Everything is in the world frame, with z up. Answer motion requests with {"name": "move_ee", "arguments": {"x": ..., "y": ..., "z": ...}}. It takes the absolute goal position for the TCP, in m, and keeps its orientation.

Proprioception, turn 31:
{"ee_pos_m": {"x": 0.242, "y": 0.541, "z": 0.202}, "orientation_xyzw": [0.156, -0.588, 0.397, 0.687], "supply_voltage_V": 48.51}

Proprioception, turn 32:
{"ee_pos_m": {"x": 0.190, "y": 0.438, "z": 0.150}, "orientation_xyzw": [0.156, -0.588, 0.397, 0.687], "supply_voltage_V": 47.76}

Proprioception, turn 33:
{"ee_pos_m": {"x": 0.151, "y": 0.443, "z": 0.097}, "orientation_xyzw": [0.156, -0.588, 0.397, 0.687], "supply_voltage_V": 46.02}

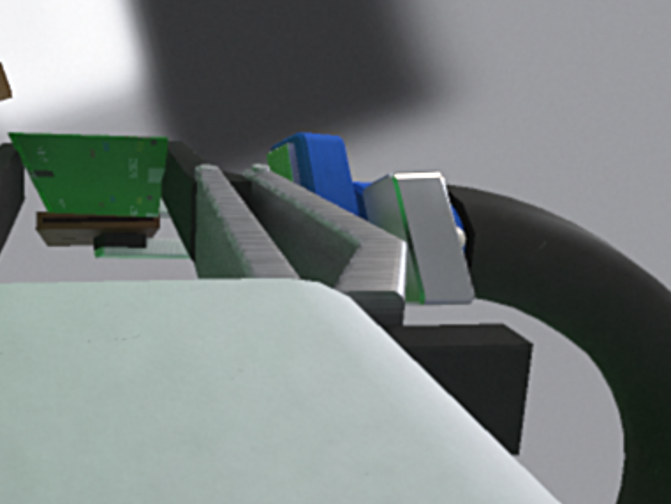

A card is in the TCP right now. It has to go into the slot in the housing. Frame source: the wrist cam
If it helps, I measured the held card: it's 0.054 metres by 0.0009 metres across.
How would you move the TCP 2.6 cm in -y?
{"name": "move_ee", "arguments": {"x": 0.151, "y": 0.417, "z": 0.097}}

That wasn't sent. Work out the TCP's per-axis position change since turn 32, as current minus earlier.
{"x": -0.039, "y": 0.005, "z": -0.053}

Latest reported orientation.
[0.156, -0.588, 0.397, 0.687]
